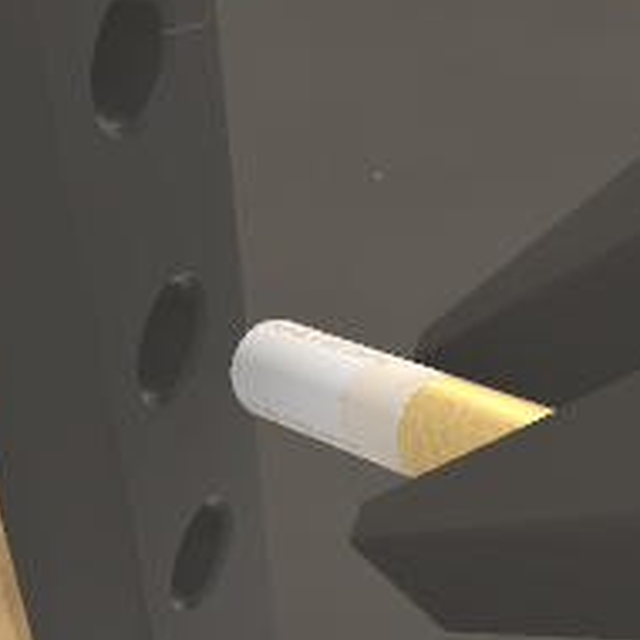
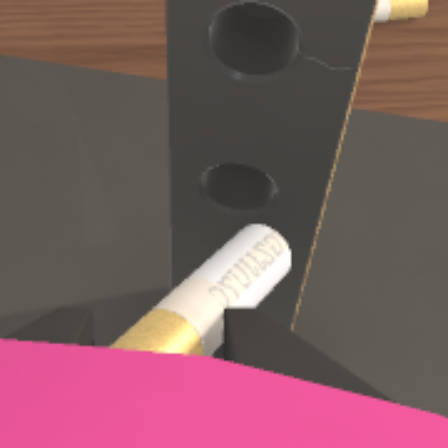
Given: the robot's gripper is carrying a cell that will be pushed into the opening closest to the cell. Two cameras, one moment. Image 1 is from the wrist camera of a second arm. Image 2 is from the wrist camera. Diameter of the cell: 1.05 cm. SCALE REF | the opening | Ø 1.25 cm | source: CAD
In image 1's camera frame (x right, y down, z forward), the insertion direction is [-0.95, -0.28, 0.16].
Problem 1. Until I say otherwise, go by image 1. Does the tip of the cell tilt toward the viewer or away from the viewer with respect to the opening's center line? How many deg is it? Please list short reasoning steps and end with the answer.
If it were straight, the cell would be seen about 68° from end-on
It's seen about 37° from end-on
Its rear end leans 68 - 37 = 31° toward the viewer, so its tip points away from the viewer
Answer: 31° away
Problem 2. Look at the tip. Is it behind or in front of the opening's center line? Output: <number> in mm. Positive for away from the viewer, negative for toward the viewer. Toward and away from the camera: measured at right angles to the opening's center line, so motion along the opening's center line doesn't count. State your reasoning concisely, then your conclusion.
Image 1: tip at [271, 367], opening at [173, 340]
Image 2: tip at [264, 250], opening at [237, 190]
Let g be the gap along the axis, d the offset away from image 1's camera, and s the offset downward in image 1
s ≈ -0.3 mm
In image 1 it looks 10.4 mm out along the axis: 0.9 g + 0.43 d = 10.4
In image 2 it looks 6.4 mm across the axis (right is positive): 0.75 d - 0.67 s = 6.4
Solving: g = 7.6 mm, d = 8.3 mm
Answer: 8.3
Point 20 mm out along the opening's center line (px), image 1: [353, 393]
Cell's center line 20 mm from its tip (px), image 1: [388, 410]
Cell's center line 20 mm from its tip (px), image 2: [202, 312]
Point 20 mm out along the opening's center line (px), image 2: [218, 290]
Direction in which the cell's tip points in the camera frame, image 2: [0.54, -0.37, 0.76]
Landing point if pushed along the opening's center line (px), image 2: [269, 216]
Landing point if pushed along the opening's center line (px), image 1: [207, 348]
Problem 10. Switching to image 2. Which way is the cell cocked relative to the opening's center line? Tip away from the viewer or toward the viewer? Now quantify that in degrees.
21° away
